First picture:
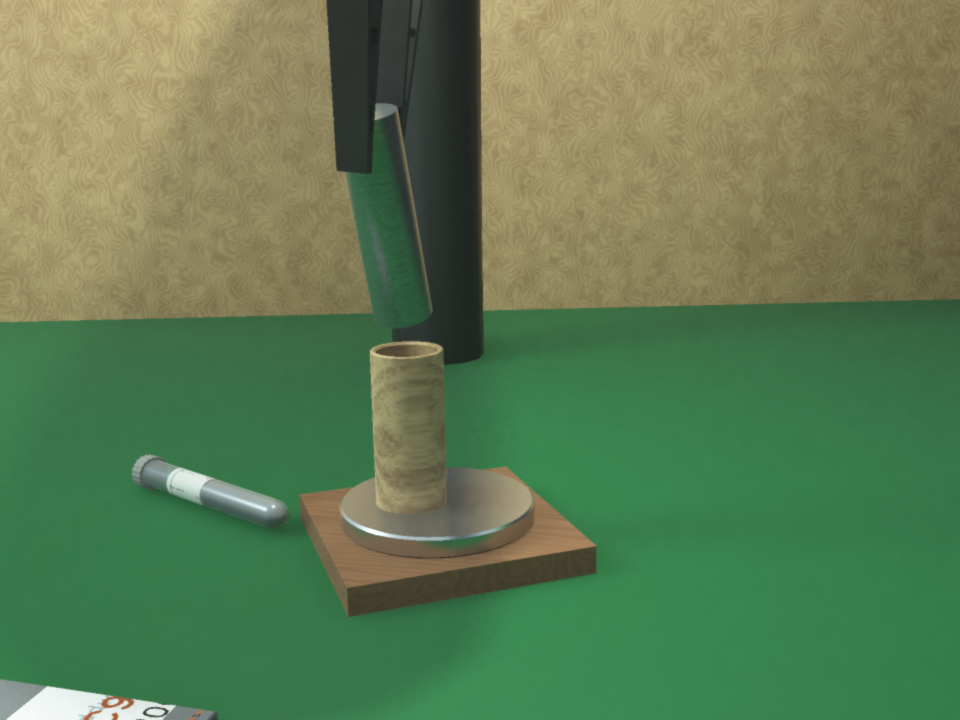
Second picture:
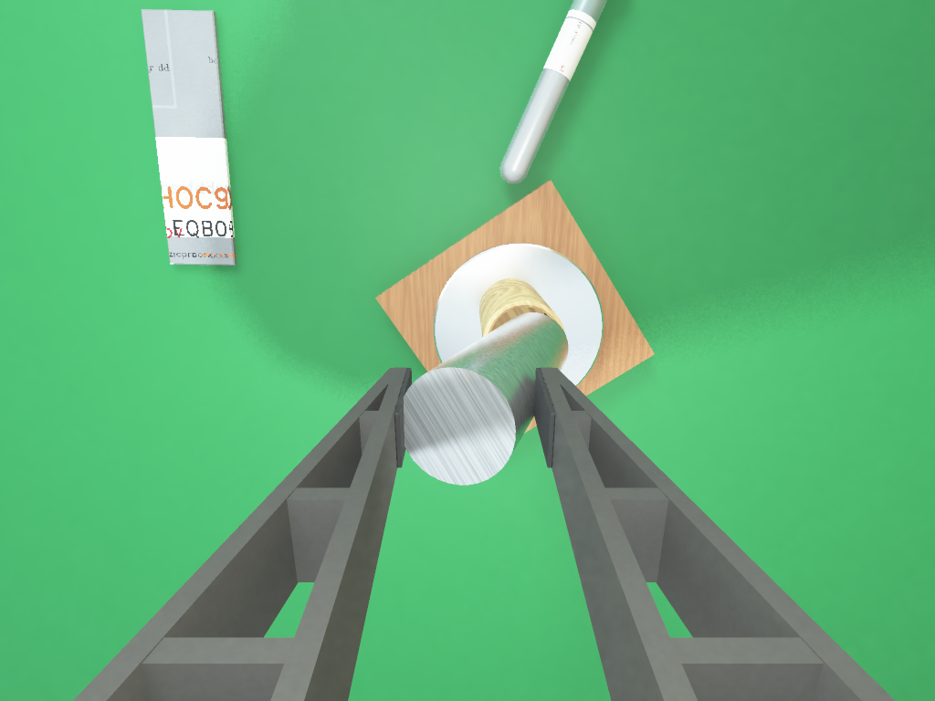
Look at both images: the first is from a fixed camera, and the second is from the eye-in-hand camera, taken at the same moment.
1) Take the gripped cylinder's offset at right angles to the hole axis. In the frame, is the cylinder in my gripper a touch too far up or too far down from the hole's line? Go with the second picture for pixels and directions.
up
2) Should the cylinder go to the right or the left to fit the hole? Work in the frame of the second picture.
It should go to the left.
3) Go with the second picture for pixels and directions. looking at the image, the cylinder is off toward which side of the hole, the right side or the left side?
the right side
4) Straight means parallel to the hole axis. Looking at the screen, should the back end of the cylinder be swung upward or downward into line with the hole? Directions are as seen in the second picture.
downward
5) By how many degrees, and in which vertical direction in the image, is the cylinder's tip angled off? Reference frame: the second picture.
3° down
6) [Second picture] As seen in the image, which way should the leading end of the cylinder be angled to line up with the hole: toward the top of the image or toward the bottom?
top
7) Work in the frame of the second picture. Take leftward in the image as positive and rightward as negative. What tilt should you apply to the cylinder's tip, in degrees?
17°
